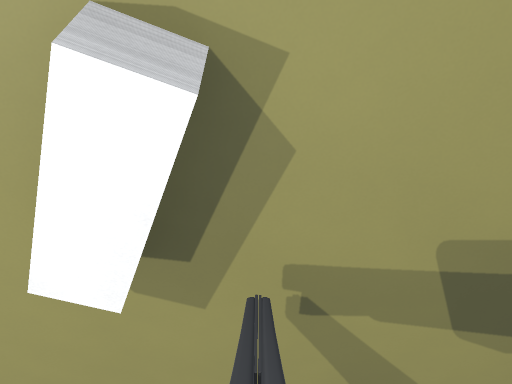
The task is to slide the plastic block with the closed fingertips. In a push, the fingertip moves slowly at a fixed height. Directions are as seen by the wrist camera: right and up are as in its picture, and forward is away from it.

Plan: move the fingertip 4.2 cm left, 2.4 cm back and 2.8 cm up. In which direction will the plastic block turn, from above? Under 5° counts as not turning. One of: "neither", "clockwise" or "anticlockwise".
clockwise
